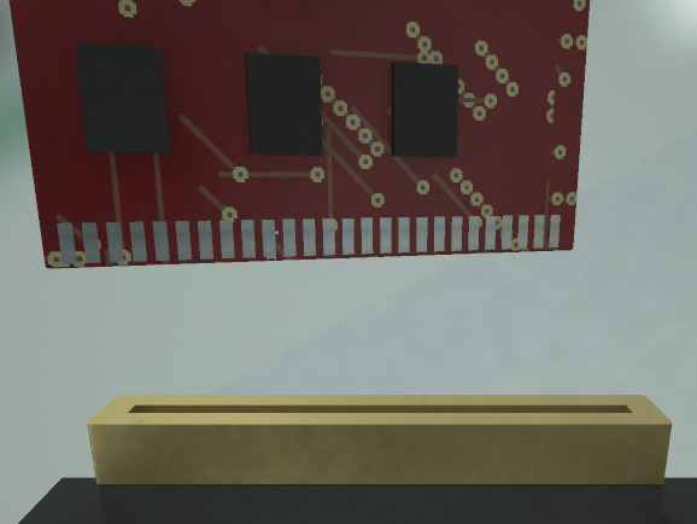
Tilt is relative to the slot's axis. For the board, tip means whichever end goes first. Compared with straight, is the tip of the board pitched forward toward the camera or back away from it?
The tip is pitched forward toward the camera.
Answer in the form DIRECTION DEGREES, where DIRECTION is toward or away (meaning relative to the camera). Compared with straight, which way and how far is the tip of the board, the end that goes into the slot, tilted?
toward 3
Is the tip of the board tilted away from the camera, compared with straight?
No
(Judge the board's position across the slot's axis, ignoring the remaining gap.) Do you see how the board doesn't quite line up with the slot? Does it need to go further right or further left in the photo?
It needs to go further right.
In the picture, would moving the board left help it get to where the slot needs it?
No
